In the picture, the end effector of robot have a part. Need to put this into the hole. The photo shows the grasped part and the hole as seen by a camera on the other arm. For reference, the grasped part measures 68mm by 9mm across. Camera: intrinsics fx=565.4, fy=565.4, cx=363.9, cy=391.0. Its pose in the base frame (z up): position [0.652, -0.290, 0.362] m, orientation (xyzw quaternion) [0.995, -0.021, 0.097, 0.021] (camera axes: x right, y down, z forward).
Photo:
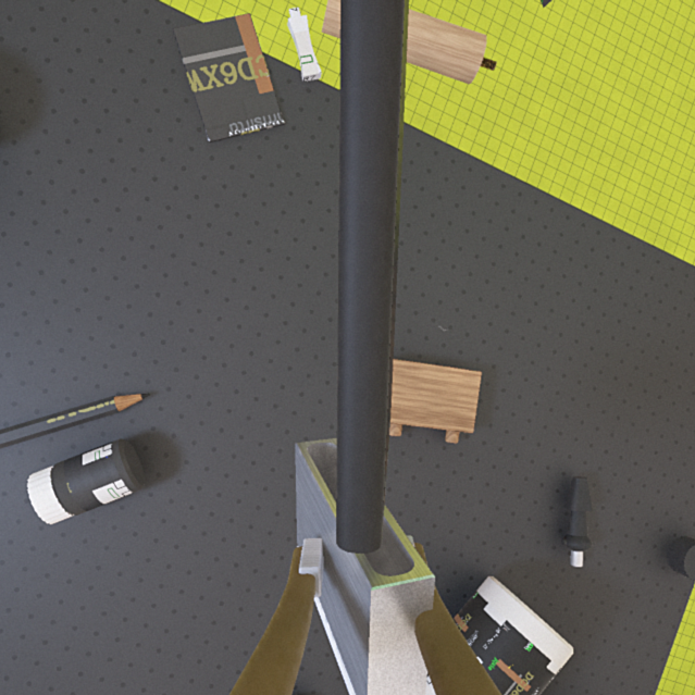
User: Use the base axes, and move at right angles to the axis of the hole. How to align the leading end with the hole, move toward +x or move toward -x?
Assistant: -x

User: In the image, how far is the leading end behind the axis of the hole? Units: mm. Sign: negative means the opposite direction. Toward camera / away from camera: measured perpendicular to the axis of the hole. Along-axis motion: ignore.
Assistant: -10.4

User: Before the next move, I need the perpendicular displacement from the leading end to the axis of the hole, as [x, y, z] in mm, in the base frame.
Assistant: [-2.2, 3.4, -10.5]

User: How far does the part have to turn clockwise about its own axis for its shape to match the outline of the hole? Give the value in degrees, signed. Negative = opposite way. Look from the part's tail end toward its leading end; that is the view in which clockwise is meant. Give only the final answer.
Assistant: -23.1

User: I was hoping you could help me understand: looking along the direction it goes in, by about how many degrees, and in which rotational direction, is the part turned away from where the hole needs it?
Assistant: 23.1° clockwise

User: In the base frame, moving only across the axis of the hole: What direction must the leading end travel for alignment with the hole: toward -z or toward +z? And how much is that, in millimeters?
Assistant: 10.5 mm -z

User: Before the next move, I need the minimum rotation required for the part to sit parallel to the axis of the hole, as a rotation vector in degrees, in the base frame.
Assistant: [0, 0, 0]
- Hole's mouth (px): x=351, y=495
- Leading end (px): x=368, y=469
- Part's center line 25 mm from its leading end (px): x=371, y=373
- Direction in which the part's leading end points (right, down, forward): [-0.02, 0.94, 0.35]
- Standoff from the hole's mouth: 13.7 mm
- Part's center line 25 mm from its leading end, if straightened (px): x=371, y=373
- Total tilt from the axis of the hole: 0.0 deg
